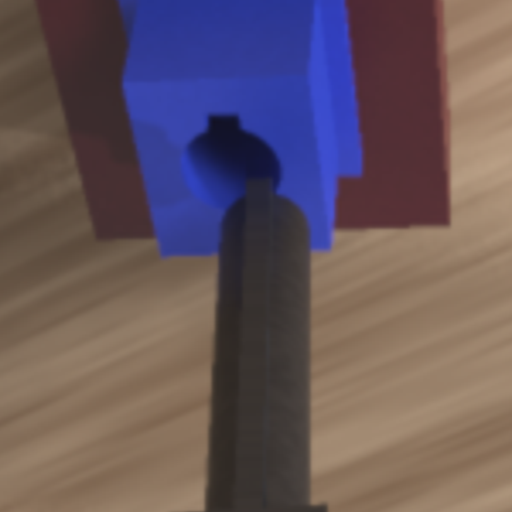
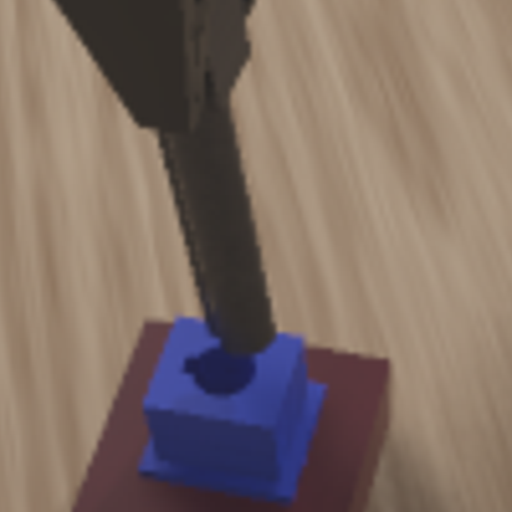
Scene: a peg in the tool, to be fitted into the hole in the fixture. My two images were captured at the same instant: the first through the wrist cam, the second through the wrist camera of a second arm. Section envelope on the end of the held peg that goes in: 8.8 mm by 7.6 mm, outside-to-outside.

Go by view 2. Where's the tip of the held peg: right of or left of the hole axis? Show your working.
Leading end at (248, 337), hole at (223, 370)
Gap along the axis ≈ 4.3 mm
Pushed straight in, it lands at (250, 356)
Its miss has a component of 28.6 px right
Scale that way ≈ 7.63 px/mm
Offset = 28.6 / 7.63 = 3.7 mm
Answer: Right
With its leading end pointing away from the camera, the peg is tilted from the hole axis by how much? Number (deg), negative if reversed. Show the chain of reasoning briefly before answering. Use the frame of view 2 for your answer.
If it were straight, the peg would be seen about 38° from end-on
It's seen about 43° from end-on
Its rear end leans 43 - 38 = 5° away from the camera, so its leading end points towards the camera
Answer: -5
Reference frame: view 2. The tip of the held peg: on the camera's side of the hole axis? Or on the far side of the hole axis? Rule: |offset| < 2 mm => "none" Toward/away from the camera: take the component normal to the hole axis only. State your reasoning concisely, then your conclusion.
View 2: leading end at (248, 337), hole at (223, 370)
View 1: leading end at (265, 228), hole at (231, 170)
Let g be the gap along the axis, d the offset away from view 2's camera, and s the offset to the right in view 2
s ≈ 3.7 mm
In view 2 it looks 3.7 mm out along the axis: 0.59 g + 0.8 d - 0.01 s = 3.7
In view 1 it looks 4.3 mm out along the axis: 0.6 g - 0.48 d + 0.64 s = 4.3
Solving: g = 4.4 mm, d = 1.4 mm
Answer: none
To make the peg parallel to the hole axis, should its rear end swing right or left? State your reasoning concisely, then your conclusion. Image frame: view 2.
Leading end at (248, 337)
30 mm back along its center line: (208, 164)
If it were straight, that would be at (228, 179)
The difference has a component of 16.8 px left
At about 8.93 px/mm, that's 16.8 / 8.93 = 1.9 mm
Its rear end leans asin(1.9 / 30) = 4° that way, so its leading end points right
Answer: Right
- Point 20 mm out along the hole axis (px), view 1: (210, 327)
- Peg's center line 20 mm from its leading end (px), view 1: (261, 370)
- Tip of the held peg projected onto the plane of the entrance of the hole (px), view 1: (268, 196)
